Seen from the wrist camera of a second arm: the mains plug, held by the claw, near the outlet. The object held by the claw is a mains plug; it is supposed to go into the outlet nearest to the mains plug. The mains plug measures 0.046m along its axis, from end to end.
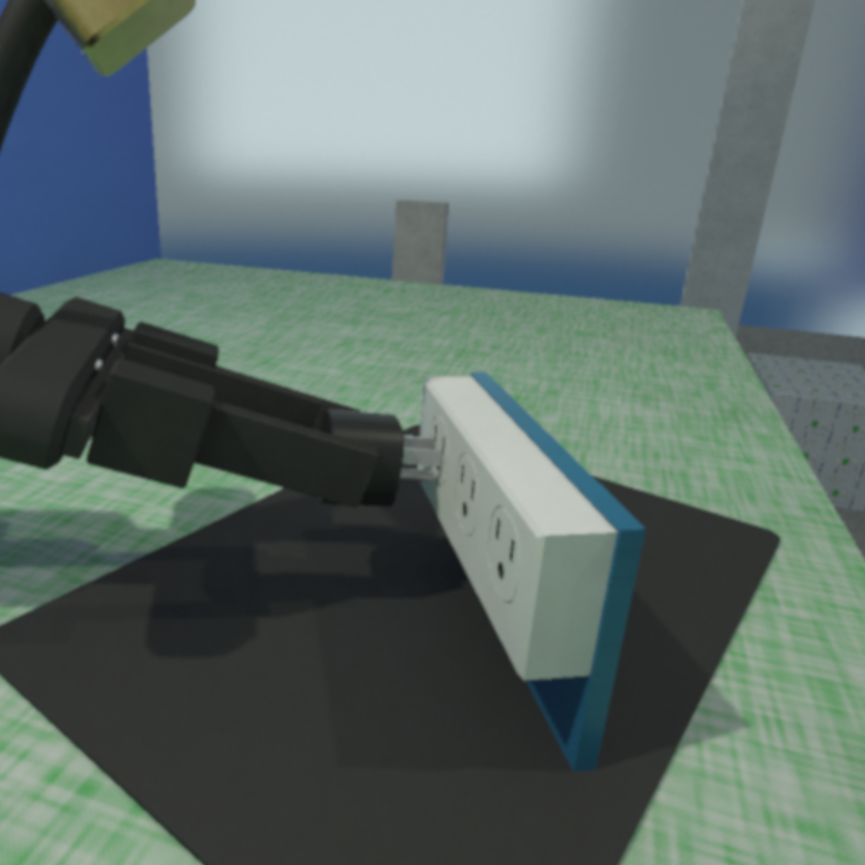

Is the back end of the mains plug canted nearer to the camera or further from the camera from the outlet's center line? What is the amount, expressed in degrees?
nearer, 2.8°
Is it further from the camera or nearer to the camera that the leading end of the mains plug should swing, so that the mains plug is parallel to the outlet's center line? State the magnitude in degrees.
nearer, 2.8°
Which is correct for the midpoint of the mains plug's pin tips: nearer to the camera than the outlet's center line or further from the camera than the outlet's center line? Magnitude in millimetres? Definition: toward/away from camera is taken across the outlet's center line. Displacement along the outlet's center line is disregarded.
Can't tell exactly from this view: somewhere between 0 mm and 12 mm further. I'd look again from closer, or from another side.
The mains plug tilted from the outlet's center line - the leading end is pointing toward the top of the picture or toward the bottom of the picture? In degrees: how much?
down, 5.2°
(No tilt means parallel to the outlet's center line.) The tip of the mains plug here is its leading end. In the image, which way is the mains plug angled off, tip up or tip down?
Tip down
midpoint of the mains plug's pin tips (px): [435, 463]
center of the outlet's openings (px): [438, 449]
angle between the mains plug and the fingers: 13.2°
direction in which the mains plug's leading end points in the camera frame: [0.98, 0.07, 0.17]
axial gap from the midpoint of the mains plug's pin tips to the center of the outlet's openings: 1 mm
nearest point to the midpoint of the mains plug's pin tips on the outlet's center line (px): [436, 450]
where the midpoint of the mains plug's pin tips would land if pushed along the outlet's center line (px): [437, 463]
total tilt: 5.9°
